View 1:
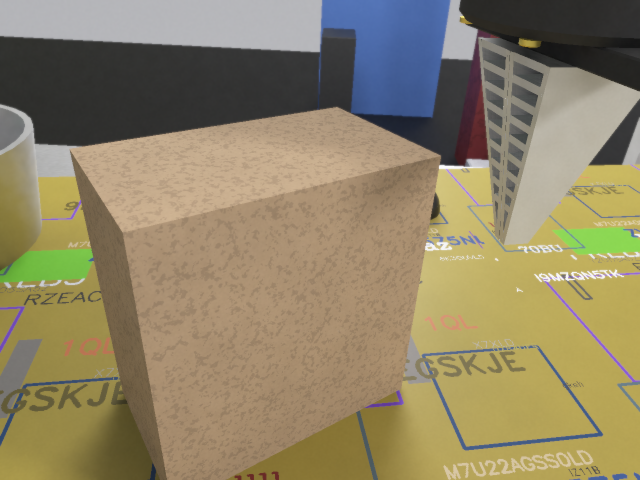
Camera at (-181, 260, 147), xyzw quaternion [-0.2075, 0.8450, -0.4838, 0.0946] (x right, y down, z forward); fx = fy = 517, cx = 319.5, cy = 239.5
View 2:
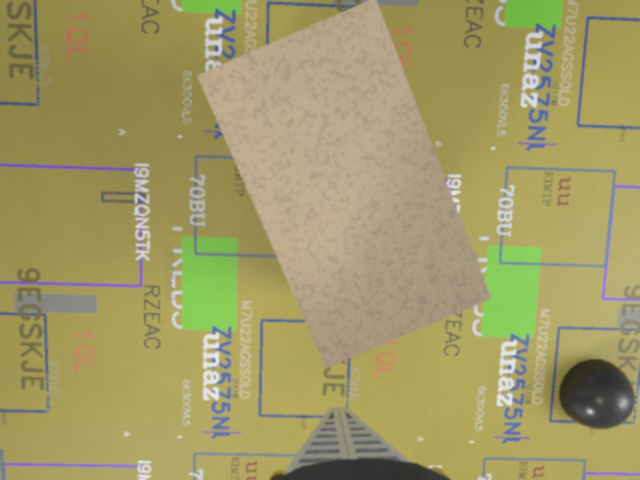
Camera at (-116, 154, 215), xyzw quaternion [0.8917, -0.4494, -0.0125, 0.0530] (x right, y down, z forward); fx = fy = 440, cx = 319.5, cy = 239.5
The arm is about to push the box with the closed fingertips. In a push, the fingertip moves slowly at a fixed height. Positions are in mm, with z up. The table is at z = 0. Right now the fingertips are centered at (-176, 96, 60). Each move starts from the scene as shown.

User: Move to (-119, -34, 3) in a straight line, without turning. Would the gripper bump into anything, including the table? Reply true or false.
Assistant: true

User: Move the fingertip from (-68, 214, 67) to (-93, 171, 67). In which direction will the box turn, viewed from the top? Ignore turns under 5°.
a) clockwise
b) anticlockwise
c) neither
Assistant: c

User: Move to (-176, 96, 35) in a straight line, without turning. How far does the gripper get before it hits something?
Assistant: All the way

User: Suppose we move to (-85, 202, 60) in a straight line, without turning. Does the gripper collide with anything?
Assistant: Yes
